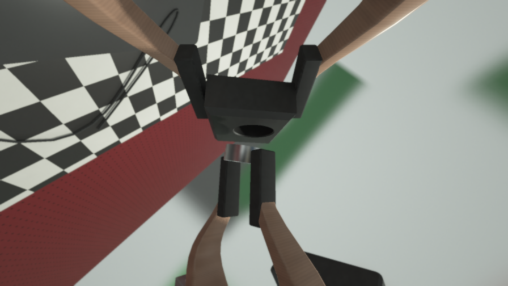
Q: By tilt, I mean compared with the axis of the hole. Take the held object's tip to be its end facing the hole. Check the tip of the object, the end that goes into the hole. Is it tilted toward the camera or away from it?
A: Toward the camera
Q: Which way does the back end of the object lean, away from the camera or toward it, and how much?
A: Away from the camera, 7.0 degrees.
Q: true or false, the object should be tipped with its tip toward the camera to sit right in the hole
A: false
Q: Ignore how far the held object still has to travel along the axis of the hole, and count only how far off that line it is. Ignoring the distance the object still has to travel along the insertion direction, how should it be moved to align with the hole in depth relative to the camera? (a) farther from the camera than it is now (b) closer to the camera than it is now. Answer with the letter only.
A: b
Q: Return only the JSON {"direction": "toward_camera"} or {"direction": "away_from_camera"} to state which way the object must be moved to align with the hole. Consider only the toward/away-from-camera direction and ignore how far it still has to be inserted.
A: {"direction": "toward_camera"}
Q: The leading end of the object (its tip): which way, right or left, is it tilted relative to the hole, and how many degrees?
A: Right, 6.7°
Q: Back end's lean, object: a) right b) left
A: b
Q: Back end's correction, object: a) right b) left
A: a
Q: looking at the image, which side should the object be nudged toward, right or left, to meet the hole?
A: right
